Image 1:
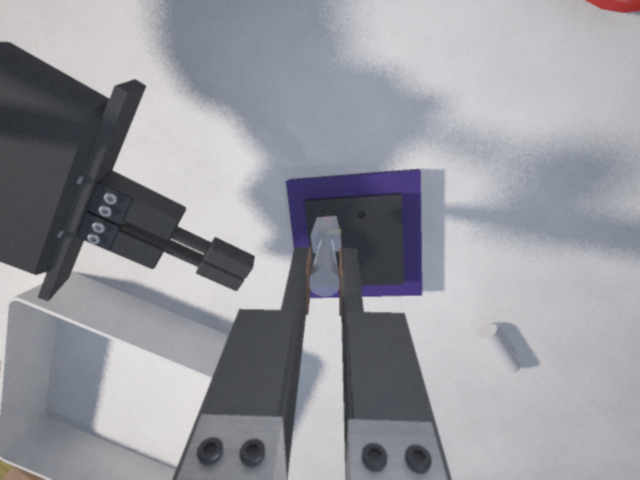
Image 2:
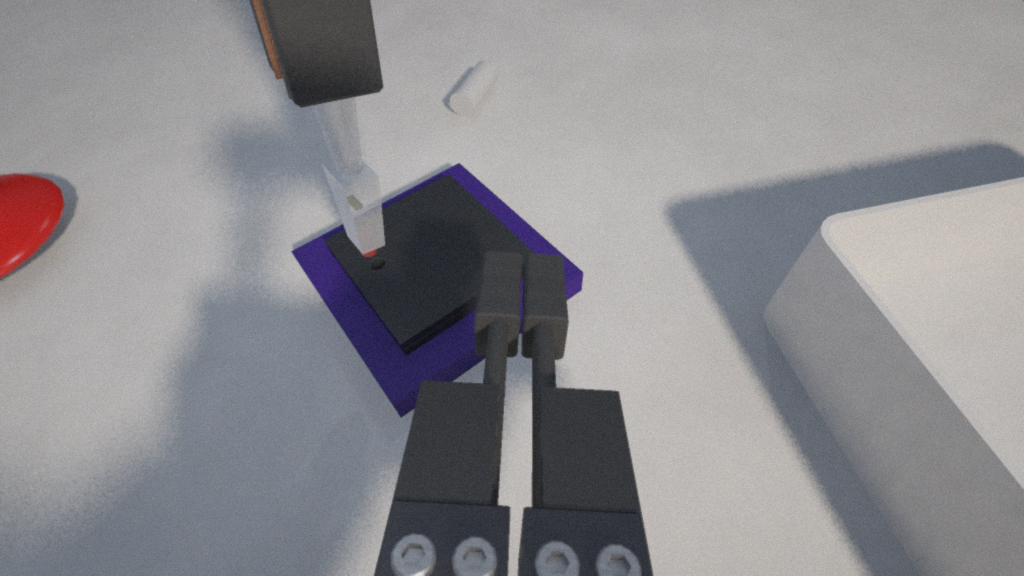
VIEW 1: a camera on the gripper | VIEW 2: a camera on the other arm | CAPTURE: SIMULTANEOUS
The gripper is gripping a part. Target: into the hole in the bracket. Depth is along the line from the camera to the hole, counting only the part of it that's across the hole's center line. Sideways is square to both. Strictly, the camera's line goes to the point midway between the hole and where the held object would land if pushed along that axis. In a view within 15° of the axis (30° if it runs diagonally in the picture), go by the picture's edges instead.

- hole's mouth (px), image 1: [362, 214]
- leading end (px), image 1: [327, 219]
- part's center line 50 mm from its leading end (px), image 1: [325, 261]
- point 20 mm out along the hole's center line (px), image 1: [361, 221]
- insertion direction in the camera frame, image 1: [0.13, -0.30, 0.95]
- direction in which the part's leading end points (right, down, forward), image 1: [0.04, -0.44, 0.89]
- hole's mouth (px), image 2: [377, 263]
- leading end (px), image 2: [368, 251]
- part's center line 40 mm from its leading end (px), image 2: [343, 141]
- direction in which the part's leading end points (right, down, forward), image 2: [-0.03, 0.72, 0.70]
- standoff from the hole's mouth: 29 mm
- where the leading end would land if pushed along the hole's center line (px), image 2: [390, 301]
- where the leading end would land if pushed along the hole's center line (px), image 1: [332, 209]

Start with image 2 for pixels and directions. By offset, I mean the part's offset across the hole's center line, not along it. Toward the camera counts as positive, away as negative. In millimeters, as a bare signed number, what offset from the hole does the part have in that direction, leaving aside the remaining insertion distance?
20

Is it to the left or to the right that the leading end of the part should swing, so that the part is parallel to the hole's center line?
right

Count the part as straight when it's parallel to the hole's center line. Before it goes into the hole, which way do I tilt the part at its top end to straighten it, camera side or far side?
Camera side

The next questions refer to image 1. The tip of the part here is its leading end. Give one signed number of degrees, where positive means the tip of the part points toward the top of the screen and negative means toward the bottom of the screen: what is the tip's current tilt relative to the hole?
9

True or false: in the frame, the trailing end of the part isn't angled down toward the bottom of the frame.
False
